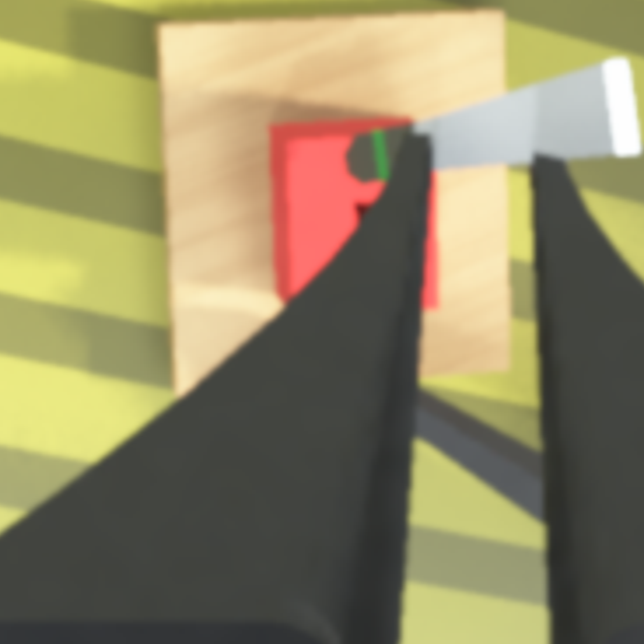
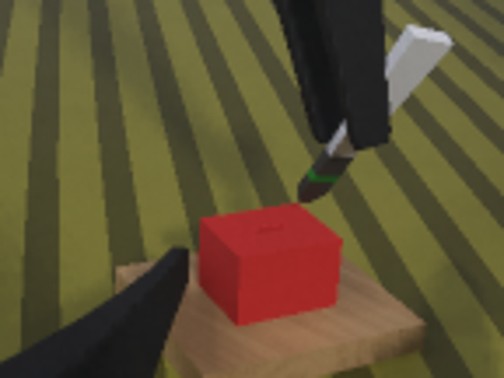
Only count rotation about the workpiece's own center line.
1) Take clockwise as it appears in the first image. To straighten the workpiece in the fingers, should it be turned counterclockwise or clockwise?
Clockwise

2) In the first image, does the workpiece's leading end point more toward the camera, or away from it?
Away

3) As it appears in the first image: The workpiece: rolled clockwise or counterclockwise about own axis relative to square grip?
Counterclockwise

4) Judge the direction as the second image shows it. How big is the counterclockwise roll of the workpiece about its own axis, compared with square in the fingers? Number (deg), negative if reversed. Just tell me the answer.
10

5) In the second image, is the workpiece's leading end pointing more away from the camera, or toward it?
Away
